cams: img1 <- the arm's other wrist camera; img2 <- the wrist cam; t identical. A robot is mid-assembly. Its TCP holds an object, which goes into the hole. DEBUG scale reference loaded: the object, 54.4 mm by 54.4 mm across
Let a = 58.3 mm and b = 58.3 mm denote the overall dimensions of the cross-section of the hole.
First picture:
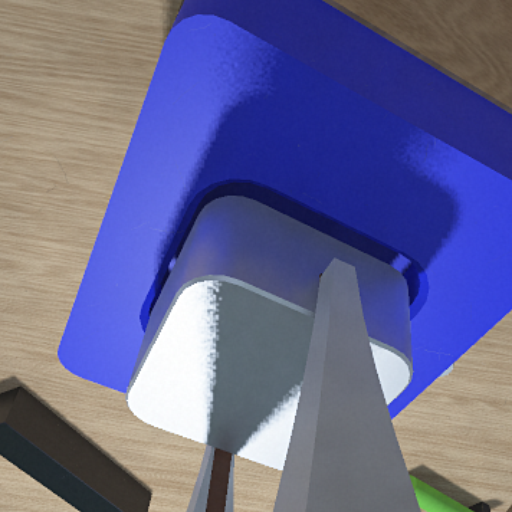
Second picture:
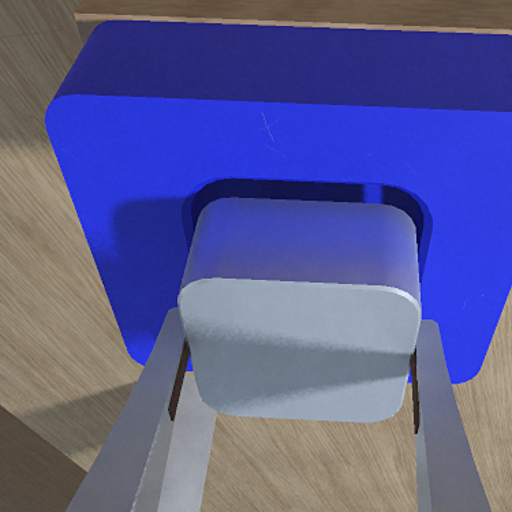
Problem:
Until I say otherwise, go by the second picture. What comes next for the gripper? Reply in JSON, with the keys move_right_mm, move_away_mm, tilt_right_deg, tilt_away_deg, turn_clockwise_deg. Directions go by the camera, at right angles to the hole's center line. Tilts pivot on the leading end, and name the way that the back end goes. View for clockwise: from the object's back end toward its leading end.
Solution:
{"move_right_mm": -0.1, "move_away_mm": -1.2, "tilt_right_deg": 0, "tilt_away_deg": 0, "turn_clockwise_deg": 0}
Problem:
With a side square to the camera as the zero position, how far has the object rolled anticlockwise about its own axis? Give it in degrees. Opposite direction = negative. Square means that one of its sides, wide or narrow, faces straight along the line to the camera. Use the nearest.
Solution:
3
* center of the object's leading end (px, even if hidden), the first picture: (273, 308)
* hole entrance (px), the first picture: (277, 309)
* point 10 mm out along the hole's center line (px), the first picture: (274, 336)
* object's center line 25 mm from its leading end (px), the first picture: (263, 381)
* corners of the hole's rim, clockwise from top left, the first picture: (215, 169), (440, 278), (321, 408), (136, 336)
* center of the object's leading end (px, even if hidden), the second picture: (306, 279)
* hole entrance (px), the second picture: (306, 275)
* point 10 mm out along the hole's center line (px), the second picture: (304, 302)
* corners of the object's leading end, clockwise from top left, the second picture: (196, 196), (417, 205), (393, 344), (220, 336)
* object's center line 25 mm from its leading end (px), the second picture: (300, 351)
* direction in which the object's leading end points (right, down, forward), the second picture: [0.05, -0.79, 0.61]
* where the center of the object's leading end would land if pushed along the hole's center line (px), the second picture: (306, 278)
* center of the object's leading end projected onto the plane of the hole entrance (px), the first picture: (273, 307)
